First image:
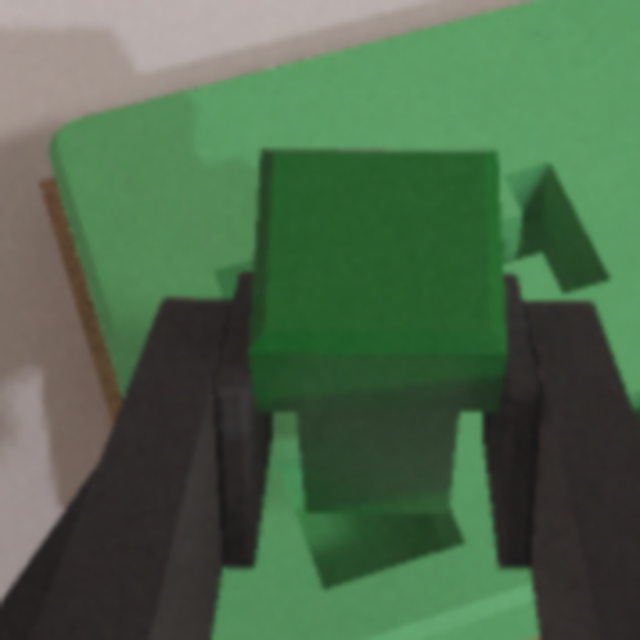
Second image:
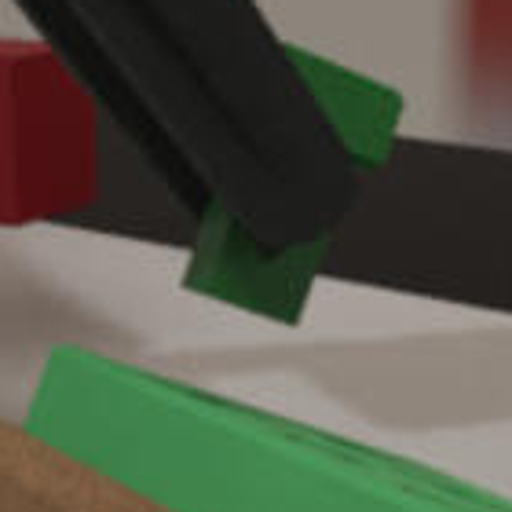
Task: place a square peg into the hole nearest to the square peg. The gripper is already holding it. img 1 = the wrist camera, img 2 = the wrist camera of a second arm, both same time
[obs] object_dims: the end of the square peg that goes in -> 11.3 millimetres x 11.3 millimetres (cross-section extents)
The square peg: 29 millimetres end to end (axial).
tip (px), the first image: (377, 449)
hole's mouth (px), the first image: (370, 502)
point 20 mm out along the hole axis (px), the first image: (370, 384)
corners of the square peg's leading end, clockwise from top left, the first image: (309, 387), (446, 388), (449, 514), (305, 513)
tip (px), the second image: (237, 307)
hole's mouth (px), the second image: (208, 399)
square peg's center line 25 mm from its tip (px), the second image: (311, 100)
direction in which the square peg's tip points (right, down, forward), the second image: [-0.34, 0.94, 0.03]
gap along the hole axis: 11 mm
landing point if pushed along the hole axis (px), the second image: (204, 397)
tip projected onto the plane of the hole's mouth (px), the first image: (376, 509)

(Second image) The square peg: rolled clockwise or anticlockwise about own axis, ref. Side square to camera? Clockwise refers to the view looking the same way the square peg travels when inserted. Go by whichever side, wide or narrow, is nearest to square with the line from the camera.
anticlockwise

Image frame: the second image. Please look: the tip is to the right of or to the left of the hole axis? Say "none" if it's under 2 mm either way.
none

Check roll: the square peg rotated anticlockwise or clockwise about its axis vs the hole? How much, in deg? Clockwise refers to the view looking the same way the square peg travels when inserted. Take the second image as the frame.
clockwise, 20°

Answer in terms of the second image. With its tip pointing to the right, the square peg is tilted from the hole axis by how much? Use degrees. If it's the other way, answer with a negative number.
1

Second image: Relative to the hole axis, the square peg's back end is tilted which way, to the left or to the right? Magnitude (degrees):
left, 1°

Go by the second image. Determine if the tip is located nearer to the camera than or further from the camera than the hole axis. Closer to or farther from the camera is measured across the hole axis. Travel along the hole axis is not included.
nearer
